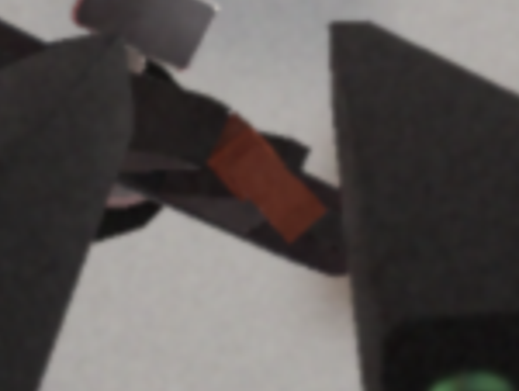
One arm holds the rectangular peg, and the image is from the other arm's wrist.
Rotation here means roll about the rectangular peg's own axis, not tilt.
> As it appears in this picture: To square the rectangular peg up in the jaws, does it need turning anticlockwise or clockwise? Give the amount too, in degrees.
Anticlockwise, 22 degrees

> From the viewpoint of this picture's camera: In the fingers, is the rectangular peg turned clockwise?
Yes
